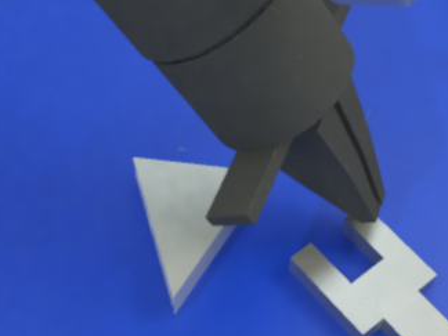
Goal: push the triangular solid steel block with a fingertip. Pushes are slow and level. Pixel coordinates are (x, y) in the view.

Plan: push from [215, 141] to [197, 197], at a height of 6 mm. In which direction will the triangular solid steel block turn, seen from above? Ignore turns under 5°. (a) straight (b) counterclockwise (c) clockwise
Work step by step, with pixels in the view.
In the view, it goes mostly down.
The center of mass is at [190, 215].
The push's line passes through the center of mass.
Pushing down, through the center of mass, slides it with almost no turn.
Answer: a
